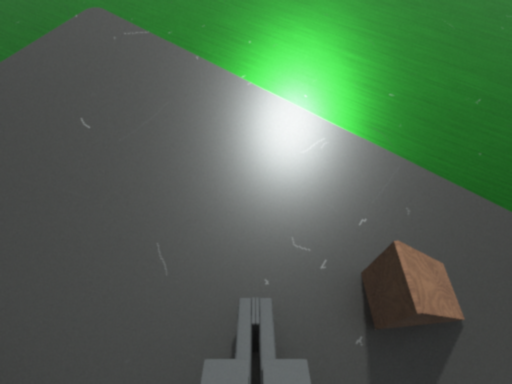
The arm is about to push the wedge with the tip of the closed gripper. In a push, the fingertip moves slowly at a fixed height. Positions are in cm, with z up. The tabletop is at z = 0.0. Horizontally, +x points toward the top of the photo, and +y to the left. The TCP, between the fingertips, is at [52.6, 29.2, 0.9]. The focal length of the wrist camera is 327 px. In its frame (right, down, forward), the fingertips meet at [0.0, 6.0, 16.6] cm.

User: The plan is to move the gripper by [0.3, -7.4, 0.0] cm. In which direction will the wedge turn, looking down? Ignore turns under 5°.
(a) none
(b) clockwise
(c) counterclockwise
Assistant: c

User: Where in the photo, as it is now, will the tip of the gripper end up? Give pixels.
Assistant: [399, 305]

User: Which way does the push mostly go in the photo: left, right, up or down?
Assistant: right
